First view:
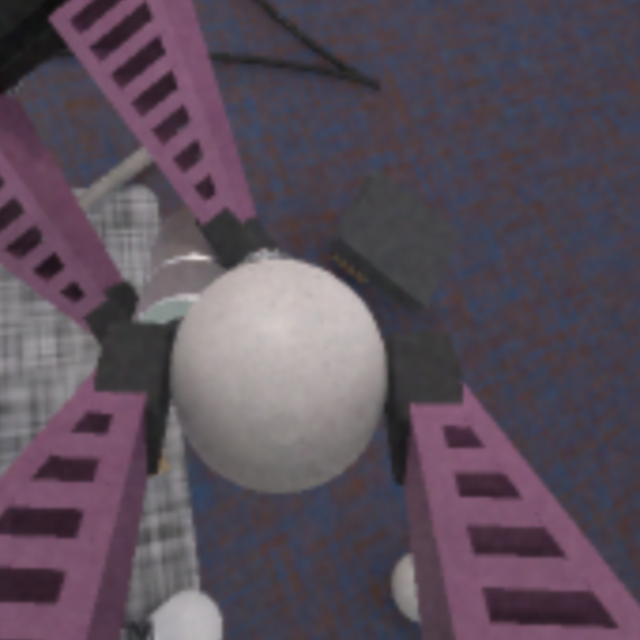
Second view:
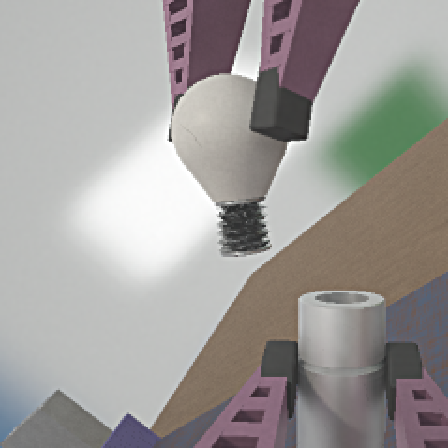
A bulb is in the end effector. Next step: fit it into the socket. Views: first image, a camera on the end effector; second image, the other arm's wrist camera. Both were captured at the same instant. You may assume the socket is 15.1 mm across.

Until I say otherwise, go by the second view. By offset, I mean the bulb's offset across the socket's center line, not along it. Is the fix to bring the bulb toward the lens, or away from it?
Away from the lens, 3.6 mm.
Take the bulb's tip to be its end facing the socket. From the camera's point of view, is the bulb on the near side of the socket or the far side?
The near side.
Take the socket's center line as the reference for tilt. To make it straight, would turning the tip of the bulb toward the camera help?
Yes
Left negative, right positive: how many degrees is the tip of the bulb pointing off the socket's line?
7°
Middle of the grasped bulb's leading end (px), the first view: (269, 286)
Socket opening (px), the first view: (187, 352)
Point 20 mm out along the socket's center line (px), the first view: (177, 419)
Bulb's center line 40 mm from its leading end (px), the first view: (281, 401)
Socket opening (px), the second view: (342, 297)
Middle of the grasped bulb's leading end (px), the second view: (246, 251)
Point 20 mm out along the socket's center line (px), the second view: (342, 225)
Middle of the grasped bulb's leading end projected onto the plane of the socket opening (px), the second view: (245, 301)
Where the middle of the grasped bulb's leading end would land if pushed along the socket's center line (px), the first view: (268, 251)
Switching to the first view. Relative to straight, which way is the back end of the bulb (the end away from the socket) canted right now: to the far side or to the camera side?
Camera side
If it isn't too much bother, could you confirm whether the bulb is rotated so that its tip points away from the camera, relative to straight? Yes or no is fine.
Yes
